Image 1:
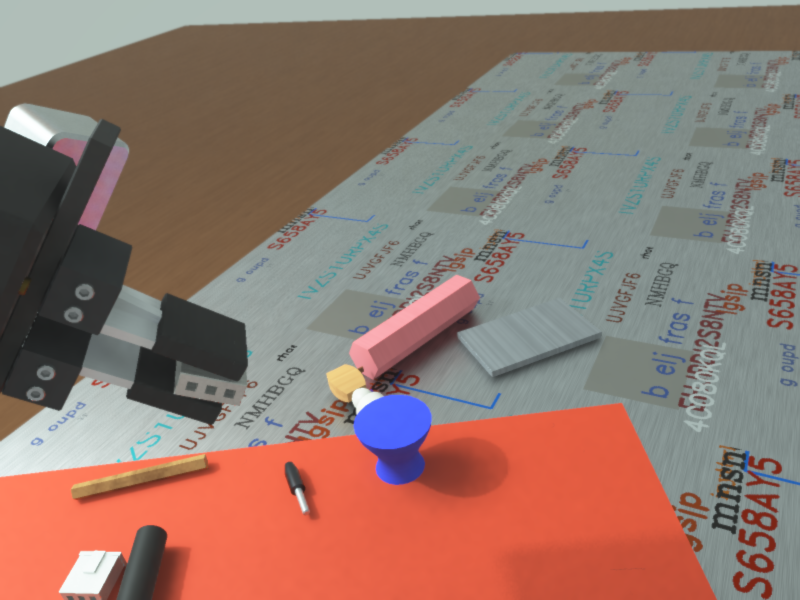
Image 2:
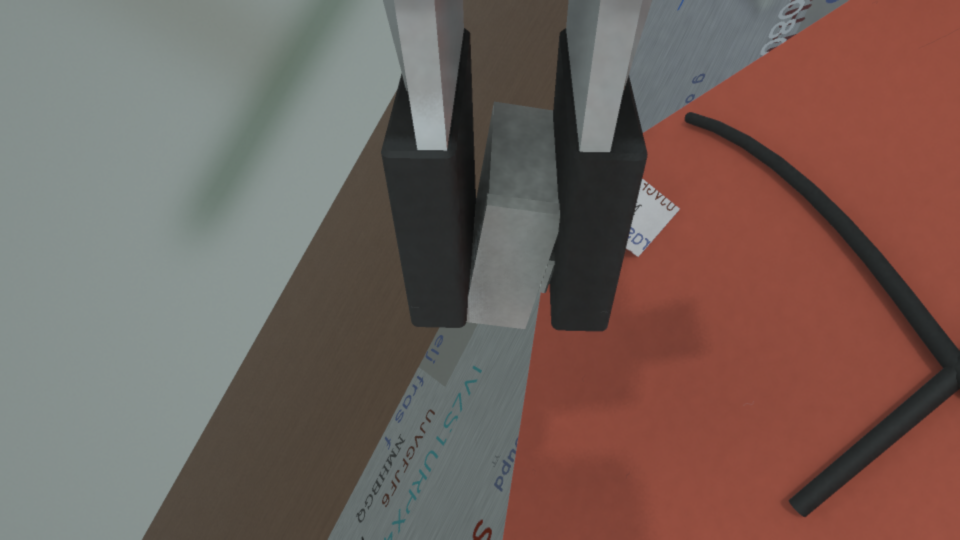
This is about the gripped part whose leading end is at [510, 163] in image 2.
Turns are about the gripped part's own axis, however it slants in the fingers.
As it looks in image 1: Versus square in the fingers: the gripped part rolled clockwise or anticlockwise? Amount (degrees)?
9° anticlockwise
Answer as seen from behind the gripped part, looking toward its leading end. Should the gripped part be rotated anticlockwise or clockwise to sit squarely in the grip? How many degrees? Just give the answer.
9° anticlockwise
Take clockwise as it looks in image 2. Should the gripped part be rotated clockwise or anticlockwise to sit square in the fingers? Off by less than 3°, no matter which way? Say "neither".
Anticlockwise
